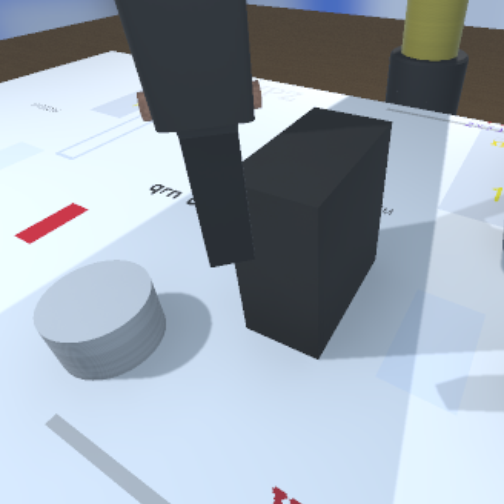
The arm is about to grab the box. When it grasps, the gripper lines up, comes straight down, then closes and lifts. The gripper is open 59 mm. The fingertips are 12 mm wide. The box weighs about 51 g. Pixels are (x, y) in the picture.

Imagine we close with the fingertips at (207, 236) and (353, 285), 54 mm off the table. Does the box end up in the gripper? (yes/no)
yes
